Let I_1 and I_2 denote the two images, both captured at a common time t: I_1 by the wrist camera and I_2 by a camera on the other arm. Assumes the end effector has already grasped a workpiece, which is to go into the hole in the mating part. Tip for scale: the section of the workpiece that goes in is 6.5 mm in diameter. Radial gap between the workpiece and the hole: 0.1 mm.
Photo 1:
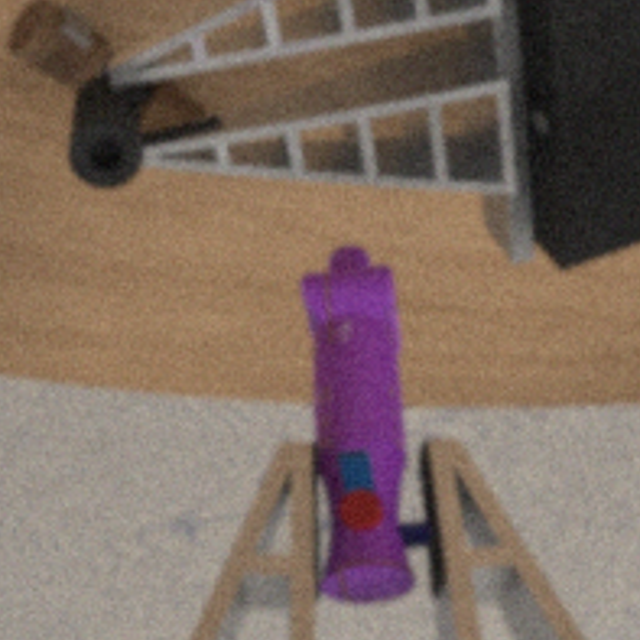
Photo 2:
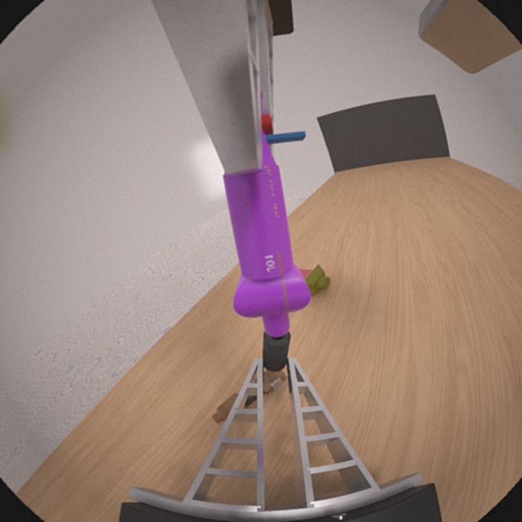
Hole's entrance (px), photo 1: (105, 156)
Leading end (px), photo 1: (348, 258)
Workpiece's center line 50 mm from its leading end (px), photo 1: (366, 548)
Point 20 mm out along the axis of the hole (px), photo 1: (102, 207)
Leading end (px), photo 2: (277, 330)
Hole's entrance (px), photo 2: (277, 335)
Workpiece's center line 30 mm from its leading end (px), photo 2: (257, 207)
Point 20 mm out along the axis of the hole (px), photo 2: (280, 306)
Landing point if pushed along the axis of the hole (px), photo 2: (269, 401)
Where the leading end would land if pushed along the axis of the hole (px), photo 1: (302, 138)
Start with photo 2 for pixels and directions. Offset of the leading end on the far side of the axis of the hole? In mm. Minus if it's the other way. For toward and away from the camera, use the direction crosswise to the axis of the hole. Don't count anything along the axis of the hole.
-38.3
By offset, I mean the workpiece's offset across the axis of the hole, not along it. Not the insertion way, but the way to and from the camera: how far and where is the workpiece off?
38.3 mm too close to the camera
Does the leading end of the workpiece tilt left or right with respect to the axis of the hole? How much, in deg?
Right, 12 deg
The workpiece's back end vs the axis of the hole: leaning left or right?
Left
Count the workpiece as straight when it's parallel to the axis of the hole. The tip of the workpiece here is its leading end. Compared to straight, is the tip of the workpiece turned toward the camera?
Yes
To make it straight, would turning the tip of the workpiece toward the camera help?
No
